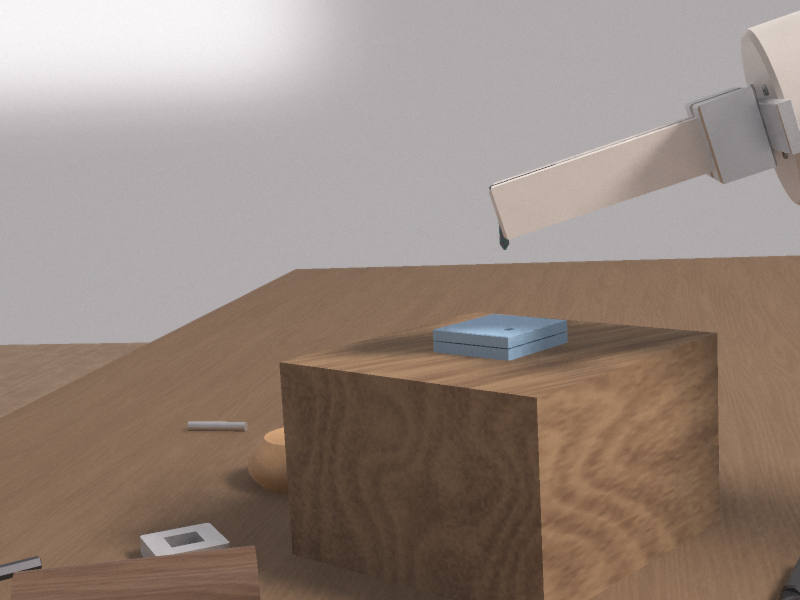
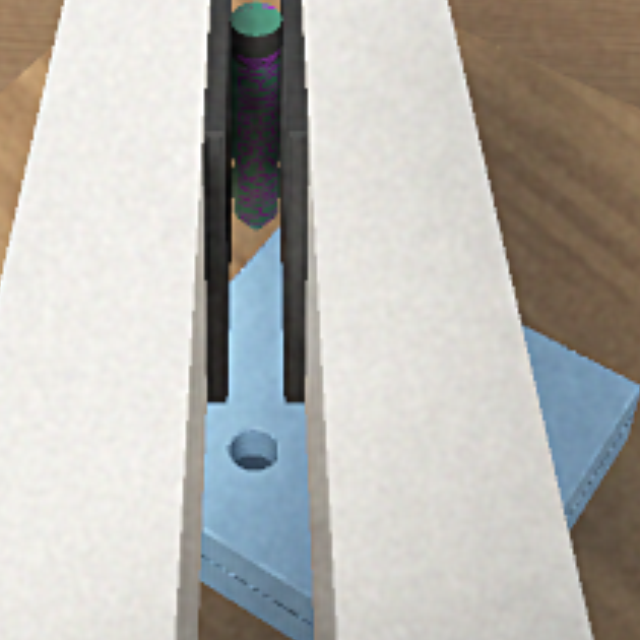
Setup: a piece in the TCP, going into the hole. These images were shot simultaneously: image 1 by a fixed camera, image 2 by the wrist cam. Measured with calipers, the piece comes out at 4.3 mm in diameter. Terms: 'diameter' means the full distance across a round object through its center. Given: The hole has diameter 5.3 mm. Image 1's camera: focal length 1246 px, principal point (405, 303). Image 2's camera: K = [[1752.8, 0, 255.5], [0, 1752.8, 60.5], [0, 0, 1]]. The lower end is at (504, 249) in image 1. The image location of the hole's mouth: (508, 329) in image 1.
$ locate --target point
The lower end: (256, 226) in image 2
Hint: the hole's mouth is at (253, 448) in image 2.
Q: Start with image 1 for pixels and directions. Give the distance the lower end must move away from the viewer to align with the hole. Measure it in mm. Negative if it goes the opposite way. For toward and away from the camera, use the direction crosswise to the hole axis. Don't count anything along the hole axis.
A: 0
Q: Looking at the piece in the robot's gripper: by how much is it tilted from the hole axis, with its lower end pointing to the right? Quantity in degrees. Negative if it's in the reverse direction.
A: 1
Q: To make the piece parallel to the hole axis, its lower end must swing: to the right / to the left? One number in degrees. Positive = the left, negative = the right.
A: 1
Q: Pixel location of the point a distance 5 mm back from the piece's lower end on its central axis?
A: (504, 238)
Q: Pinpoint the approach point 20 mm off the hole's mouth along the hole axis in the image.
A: (506, 286)
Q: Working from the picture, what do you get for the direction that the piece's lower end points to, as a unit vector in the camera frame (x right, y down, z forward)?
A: [0.06, 0.98, 0.16]
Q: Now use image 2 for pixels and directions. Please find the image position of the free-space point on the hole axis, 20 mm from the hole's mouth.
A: (255, 336)
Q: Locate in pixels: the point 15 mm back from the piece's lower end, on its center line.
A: (256, 114)
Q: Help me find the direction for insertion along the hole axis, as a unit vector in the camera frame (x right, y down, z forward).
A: [-0.01, 0.72, 0.69]
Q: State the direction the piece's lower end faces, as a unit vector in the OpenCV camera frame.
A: [0.00, 0.73, 0.68]
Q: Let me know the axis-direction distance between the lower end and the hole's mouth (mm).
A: 37
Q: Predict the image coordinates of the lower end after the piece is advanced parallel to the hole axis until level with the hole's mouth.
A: (252, 447)
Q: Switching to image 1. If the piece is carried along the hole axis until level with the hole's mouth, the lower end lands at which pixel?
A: (507, 329)
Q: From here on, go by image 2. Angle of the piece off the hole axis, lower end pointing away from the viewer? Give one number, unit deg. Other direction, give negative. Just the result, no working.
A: 0
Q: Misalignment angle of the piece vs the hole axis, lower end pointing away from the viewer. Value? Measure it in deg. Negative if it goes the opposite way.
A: 0
